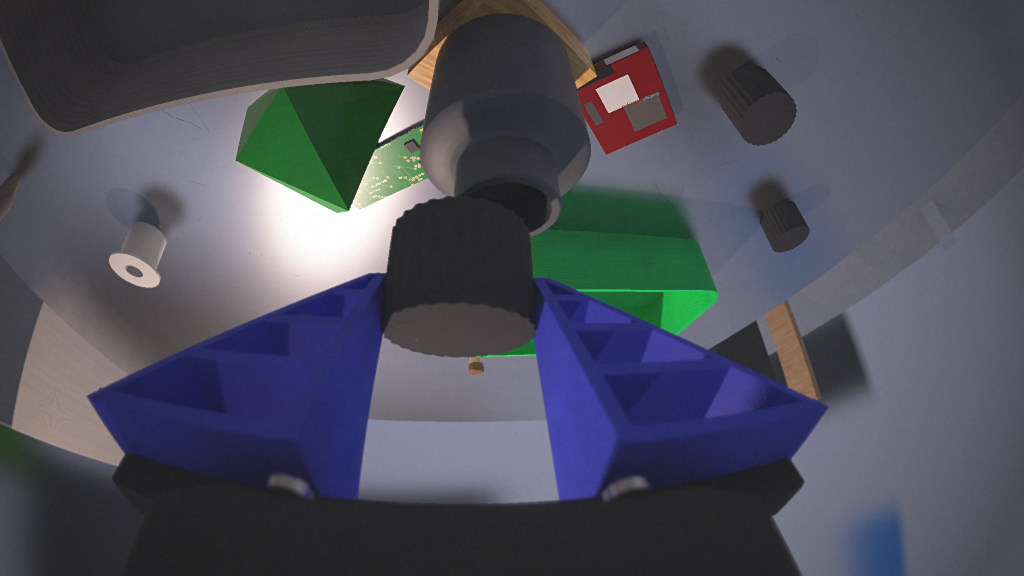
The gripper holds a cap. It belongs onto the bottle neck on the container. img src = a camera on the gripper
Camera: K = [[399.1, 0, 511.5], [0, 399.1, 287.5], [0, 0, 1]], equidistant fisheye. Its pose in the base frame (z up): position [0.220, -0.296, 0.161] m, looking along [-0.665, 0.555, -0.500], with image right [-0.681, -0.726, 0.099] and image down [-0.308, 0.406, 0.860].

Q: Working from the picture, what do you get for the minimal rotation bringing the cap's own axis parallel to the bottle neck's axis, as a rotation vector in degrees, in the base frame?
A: [0, 0, 0]

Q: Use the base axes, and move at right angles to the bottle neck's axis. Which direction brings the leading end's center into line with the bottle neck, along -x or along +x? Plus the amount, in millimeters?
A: -x, 8.5 mm

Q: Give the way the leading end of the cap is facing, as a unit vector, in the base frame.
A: [0.00, -0.09, -1.00]
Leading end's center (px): (460, 240)
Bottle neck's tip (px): (507, 212)
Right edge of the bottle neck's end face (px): (559, 212)
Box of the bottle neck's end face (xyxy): [455, 177, 559, 240]
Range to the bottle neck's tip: 10.5 cm
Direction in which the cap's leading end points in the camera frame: [-0.03, -0.89, 0.45]
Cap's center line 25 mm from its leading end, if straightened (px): (458, 335)
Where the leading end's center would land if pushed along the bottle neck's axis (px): (462, 212)
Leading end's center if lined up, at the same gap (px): (508, 239)
